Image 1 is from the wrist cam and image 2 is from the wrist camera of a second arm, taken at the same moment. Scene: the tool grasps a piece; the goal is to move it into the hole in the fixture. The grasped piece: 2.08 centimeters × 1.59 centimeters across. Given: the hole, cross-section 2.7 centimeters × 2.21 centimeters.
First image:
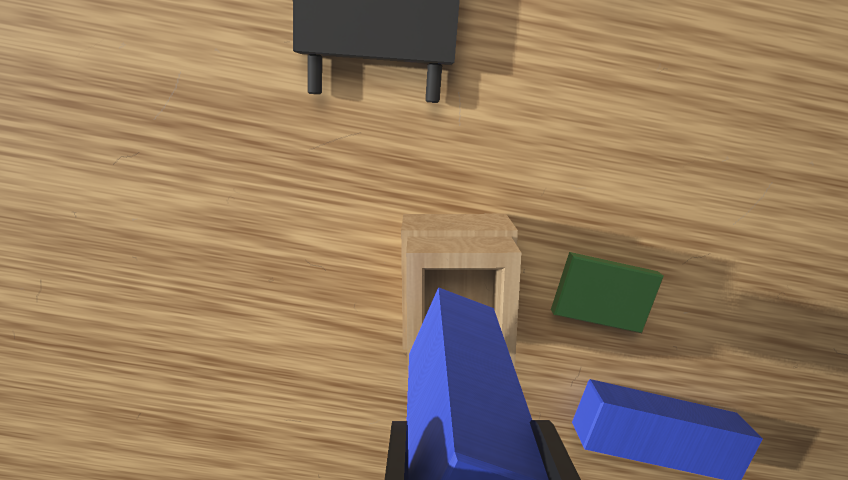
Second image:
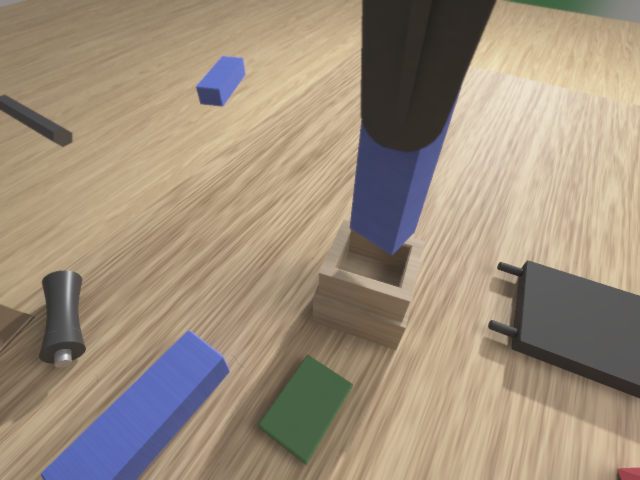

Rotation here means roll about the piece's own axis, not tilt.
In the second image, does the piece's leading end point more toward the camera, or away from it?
Away

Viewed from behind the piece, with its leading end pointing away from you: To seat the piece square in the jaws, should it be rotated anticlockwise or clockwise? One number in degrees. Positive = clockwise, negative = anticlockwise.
-22

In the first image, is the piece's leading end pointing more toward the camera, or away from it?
Away
